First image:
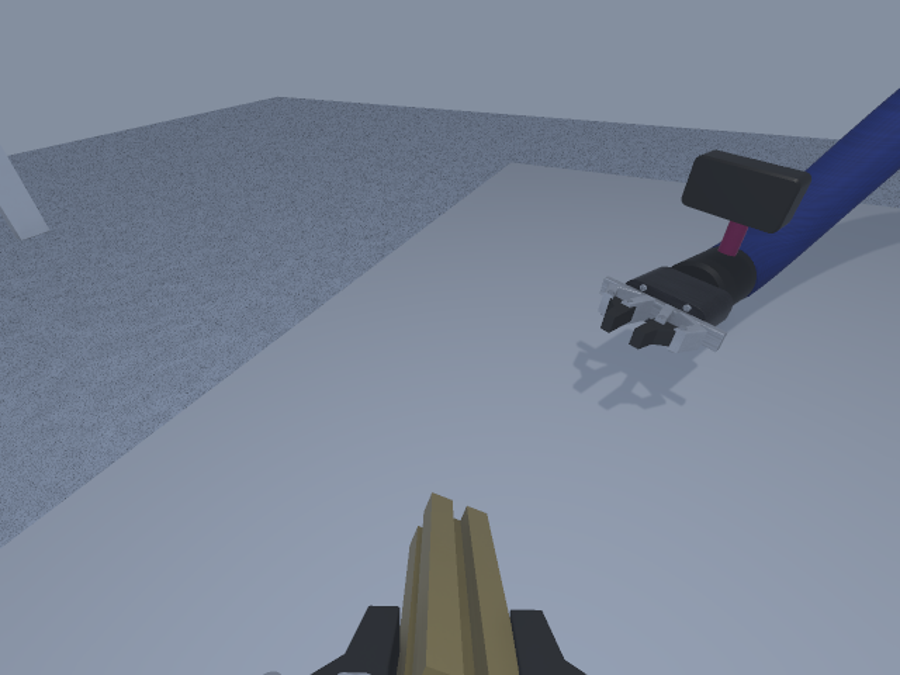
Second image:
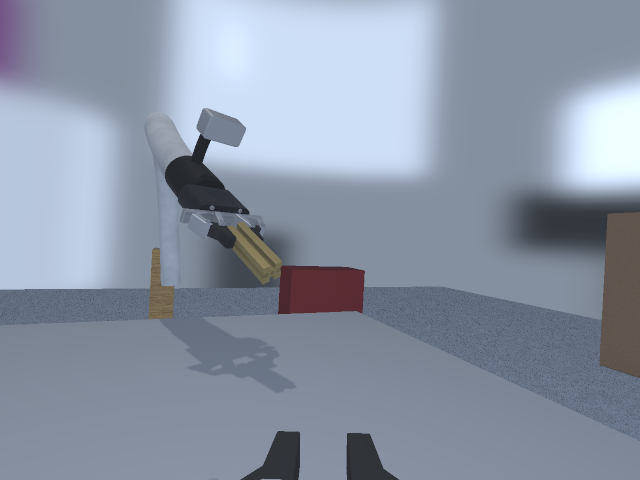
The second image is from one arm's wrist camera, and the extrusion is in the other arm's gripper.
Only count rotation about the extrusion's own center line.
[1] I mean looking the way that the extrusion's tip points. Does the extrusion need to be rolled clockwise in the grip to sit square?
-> no
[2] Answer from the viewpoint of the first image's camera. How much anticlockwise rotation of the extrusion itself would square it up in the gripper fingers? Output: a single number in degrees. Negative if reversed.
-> 22
